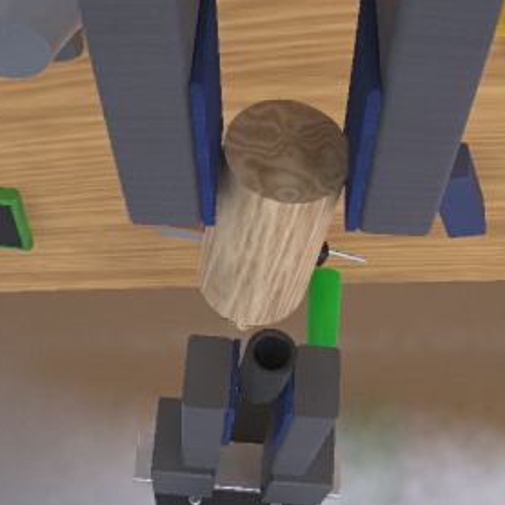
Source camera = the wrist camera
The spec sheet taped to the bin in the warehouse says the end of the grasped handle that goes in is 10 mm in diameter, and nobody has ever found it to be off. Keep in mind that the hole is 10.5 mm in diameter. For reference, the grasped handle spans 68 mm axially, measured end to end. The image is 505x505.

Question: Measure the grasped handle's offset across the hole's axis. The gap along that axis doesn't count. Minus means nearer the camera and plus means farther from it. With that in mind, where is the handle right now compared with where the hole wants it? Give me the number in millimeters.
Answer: -4.5 mm
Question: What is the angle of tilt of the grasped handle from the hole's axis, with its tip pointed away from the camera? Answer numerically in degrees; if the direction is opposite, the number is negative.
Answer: 0
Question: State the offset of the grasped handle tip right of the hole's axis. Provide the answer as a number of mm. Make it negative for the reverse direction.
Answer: -10.9
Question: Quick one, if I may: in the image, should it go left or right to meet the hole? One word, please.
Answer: right
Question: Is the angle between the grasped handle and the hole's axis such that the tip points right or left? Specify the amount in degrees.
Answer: 0°
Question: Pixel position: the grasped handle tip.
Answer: (241, 312)
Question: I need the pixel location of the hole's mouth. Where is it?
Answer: (272, 352)
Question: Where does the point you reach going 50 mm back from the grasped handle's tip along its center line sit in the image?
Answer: (272, 204)
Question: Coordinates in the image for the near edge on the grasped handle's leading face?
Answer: (235, 328)
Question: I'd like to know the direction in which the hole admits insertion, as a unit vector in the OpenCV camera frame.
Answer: [-0.11, 0.43, 0.89]
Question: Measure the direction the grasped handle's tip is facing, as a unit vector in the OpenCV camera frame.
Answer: [-0.11, 0.43, 0.89]
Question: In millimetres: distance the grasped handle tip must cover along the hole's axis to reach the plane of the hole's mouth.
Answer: 27.2 mm
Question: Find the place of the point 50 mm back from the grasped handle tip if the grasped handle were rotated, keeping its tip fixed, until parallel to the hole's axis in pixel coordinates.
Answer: (272, 204)
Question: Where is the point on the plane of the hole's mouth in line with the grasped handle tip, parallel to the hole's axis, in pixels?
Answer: (230, 353)
